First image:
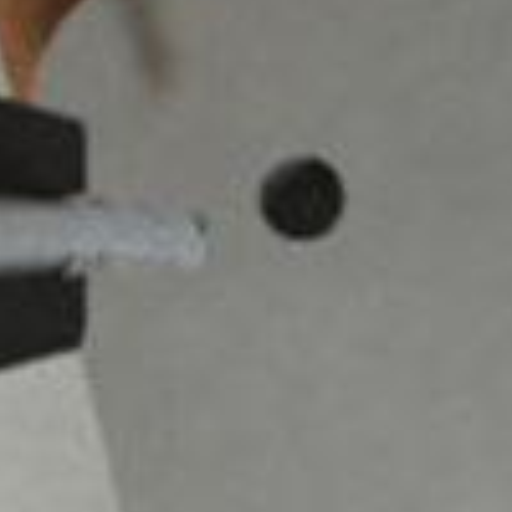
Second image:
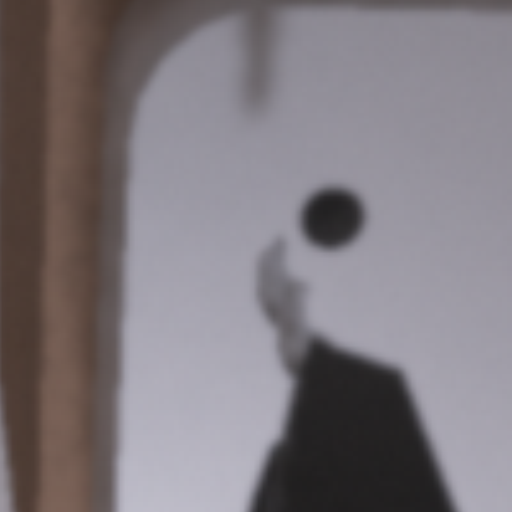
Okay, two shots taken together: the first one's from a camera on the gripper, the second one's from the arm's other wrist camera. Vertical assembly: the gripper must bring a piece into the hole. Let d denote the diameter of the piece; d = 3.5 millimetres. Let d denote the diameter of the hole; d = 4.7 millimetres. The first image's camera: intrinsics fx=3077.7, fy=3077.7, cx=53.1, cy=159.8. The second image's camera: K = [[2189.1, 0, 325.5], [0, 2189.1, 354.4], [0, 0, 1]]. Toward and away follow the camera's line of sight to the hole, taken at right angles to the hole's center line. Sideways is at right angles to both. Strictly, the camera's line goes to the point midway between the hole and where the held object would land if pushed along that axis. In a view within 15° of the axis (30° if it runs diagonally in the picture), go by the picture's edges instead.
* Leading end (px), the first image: [189, 235]
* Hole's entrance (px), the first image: [301, 198]
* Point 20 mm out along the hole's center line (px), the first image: [232, 192]
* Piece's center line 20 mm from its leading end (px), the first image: [92, 234]
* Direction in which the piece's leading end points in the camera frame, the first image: [0.26, 0.03, 0.96]
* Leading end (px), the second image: [270, 259]
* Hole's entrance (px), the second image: [332, 218]
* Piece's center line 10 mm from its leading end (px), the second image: [294, 316]
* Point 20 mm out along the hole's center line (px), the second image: [395, 332]
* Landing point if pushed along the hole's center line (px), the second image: [256, 227]
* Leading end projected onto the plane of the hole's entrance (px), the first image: [211, 235]
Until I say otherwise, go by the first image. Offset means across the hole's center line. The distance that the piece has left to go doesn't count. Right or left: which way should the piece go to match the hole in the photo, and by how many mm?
Right, 4.9 mm
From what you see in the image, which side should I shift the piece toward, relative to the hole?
The right
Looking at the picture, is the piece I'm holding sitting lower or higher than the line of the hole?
lower
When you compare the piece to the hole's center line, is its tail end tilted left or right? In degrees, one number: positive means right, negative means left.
-1
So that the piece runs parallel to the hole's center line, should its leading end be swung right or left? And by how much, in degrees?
1° left
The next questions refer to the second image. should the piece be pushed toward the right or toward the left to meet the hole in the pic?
toward the right
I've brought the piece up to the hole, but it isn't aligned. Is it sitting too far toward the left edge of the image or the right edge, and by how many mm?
The left edge, 4.9 mm
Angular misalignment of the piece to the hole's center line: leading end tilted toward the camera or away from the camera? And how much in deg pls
1° away
